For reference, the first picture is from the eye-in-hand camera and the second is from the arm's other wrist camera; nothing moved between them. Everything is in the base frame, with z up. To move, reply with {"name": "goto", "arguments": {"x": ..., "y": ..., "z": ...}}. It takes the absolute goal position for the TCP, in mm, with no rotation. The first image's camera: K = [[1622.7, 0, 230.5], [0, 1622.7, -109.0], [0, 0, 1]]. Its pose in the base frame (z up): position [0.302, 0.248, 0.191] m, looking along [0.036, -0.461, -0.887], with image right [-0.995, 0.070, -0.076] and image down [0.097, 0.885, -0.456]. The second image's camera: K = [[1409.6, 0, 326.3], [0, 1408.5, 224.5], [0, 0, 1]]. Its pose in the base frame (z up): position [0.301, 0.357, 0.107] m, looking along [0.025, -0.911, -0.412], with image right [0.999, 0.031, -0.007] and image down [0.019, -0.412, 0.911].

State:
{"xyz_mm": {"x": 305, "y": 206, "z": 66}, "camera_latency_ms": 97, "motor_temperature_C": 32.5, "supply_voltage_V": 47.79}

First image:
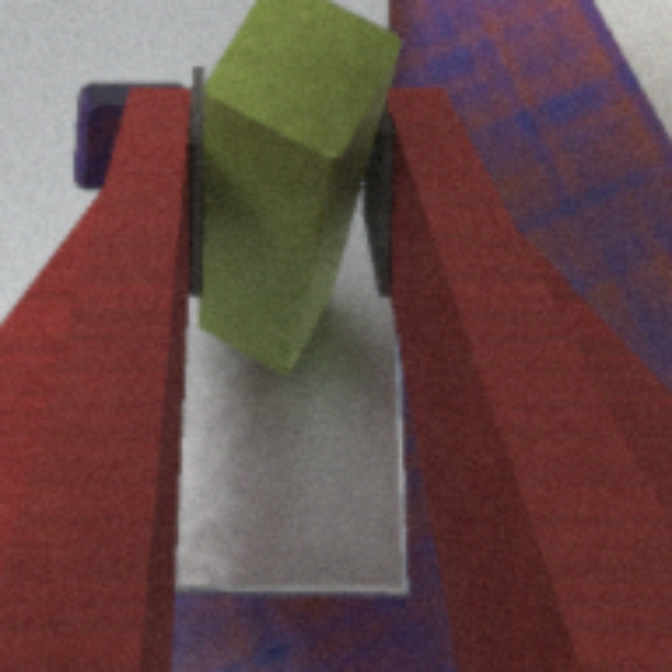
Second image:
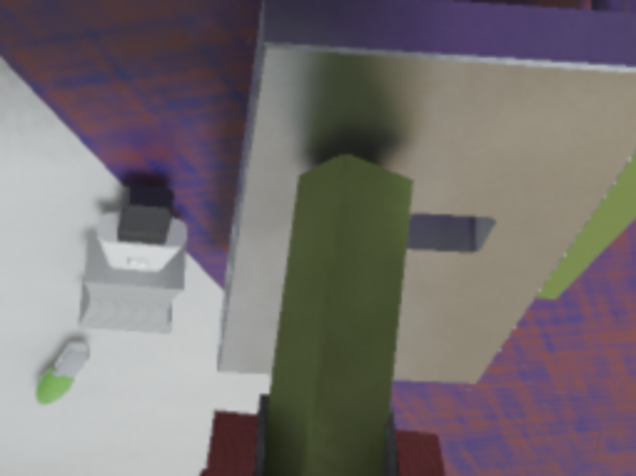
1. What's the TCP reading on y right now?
206
